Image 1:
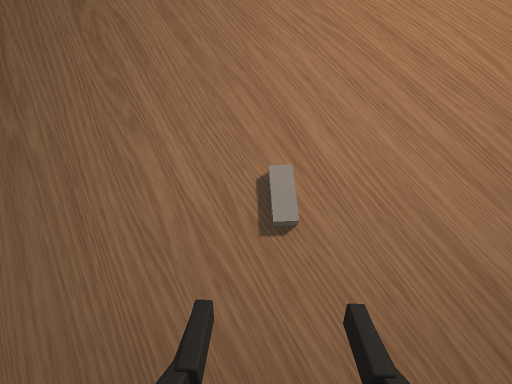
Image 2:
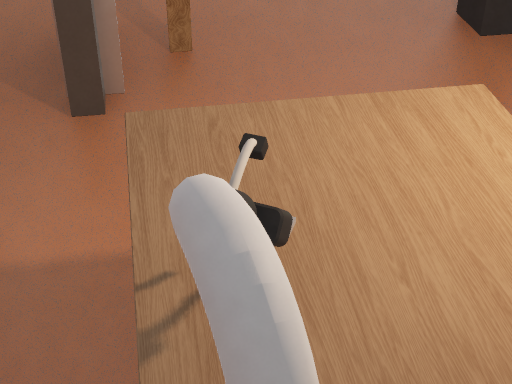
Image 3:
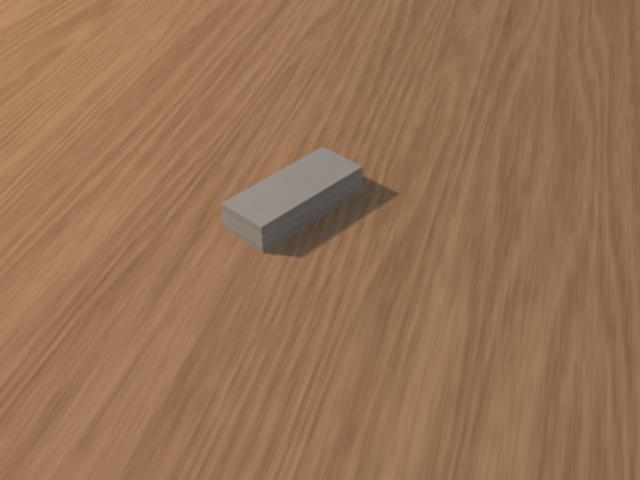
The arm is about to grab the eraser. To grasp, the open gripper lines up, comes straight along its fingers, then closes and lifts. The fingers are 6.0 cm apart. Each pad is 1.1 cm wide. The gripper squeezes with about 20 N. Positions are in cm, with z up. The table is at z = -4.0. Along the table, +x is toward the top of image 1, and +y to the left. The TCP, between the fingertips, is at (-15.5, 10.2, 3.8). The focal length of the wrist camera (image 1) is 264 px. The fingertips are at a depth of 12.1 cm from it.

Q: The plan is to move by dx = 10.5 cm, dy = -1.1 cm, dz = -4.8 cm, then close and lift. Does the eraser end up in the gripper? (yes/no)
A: no

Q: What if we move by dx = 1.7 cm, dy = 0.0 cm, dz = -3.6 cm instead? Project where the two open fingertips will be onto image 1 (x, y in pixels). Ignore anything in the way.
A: (225, 280) and (323, 283)

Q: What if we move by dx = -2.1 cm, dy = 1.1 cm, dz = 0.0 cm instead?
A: (184, 365) and (325, 369)
